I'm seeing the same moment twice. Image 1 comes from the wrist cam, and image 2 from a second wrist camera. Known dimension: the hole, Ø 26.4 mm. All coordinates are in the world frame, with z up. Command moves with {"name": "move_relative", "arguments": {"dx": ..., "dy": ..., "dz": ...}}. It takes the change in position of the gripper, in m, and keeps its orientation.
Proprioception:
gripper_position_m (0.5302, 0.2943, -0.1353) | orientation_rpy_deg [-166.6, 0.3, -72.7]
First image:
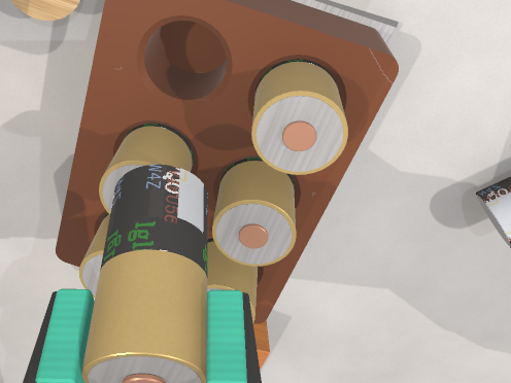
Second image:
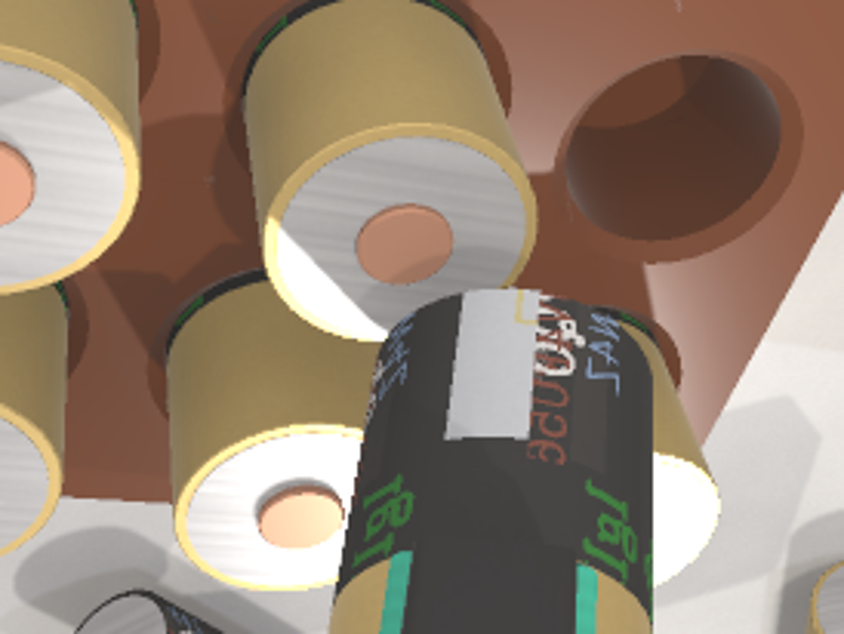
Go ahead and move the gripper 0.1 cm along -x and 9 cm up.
{"name": "move_relative", "arguments": {"dx": -0.0010, "dy": 0.0000, "dz": 0.0900}}
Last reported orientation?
[-166.6, 0.3, -72.7]
